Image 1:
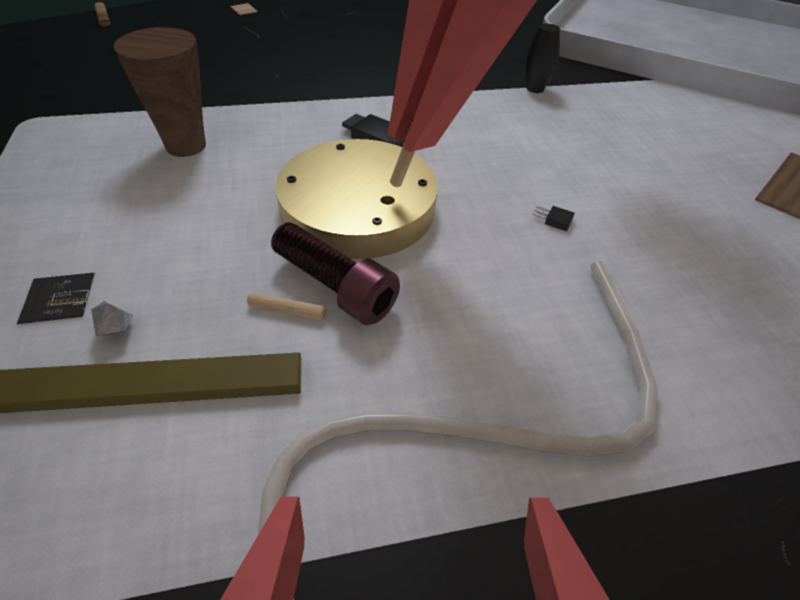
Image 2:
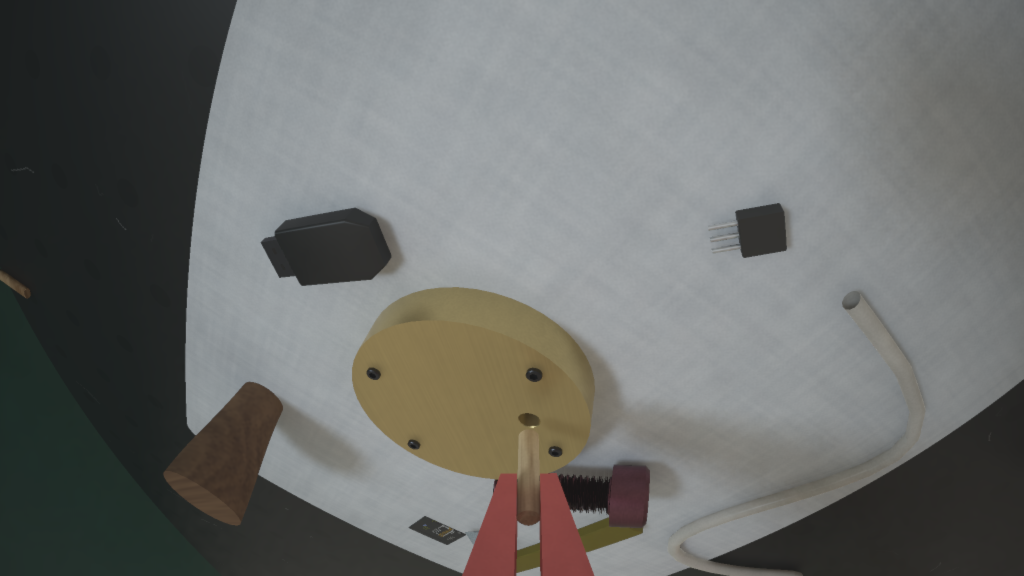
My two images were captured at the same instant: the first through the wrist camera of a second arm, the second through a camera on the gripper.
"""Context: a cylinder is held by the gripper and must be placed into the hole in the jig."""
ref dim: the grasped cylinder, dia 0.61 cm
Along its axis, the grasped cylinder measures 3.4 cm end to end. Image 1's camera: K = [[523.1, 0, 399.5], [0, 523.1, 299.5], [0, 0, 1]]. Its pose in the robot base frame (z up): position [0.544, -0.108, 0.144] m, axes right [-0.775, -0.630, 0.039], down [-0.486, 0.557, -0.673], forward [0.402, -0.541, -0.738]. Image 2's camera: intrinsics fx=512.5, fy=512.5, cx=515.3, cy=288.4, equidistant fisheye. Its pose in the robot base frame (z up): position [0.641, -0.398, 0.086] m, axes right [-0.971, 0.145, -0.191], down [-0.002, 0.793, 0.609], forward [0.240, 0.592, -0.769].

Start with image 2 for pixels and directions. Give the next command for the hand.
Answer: Swing the cylinder's back end 8 degrees left and 15 degrees away from the camera, pivoting on its tip. Move the cylinder 0.8 mm left and 3.6 mm away from the camera. Then guide it straight in.
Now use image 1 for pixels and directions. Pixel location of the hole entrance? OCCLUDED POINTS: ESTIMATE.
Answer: (387, 200)
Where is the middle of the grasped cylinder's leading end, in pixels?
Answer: (395, 184)
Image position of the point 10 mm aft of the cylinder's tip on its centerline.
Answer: (401, 167)
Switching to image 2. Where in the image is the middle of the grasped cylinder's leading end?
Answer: (528, 435)
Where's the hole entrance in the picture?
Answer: (529, 420)
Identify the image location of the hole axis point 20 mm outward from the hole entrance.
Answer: (517, 472)
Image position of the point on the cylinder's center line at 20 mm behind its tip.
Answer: (528, 482)
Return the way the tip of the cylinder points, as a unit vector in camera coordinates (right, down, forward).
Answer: [0.02, -0.42, 0.91]
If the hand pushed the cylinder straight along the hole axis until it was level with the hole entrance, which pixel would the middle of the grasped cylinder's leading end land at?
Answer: (533, 414)
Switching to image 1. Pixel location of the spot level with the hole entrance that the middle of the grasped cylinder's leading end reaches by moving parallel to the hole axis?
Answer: (394, 198)
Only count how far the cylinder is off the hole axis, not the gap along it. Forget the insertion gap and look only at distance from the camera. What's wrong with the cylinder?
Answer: Too far from the camera.
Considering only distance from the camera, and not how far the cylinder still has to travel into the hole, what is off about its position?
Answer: It is too far from the camera
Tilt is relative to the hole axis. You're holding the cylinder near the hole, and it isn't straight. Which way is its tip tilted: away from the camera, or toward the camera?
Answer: toward
